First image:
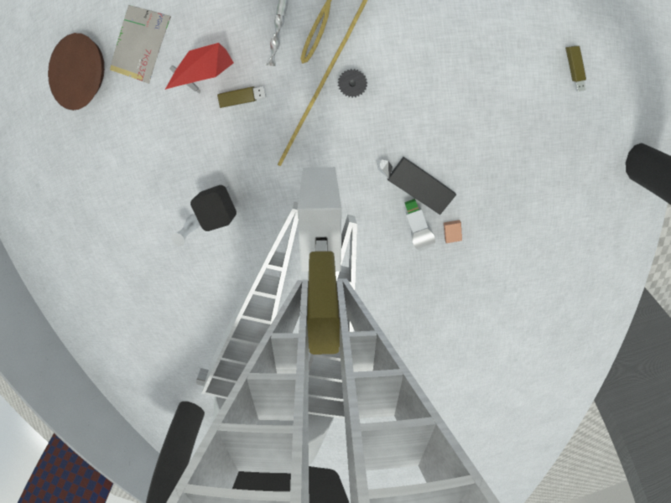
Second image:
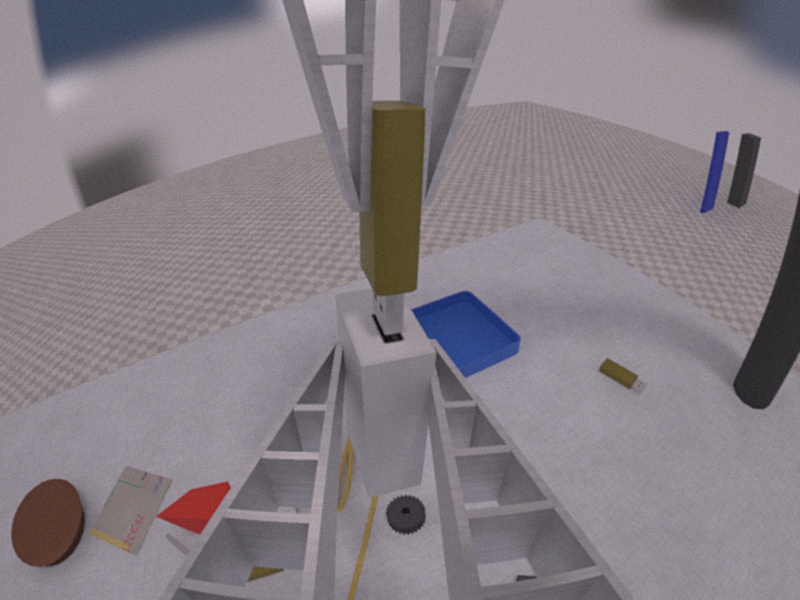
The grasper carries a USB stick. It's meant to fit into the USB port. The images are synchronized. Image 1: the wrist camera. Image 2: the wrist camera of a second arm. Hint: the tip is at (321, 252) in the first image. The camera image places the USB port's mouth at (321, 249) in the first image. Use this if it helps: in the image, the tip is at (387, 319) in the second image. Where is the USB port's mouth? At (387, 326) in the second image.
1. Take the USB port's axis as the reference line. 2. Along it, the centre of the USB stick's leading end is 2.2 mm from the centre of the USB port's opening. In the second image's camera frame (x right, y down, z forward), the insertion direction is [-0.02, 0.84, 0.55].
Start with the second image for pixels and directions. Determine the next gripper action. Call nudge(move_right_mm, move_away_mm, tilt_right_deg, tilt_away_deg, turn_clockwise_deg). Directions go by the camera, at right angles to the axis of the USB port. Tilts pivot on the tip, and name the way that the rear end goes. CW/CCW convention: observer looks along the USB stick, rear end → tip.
nudge(0.0, 0.0, 0, 0, 0)
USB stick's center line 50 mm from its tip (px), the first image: (323, 334)
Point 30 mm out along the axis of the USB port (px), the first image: (322, 291)
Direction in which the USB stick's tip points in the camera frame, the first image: [-0.05, -0.50, 0.86]
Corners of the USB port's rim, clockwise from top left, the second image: (371, 314), (389, 311), (404, 340), (384, 343)
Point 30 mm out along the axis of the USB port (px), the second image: (388, 214)
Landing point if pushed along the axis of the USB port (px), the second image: (387, 326)
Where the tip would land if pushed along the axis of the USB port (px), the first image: (321, 249)
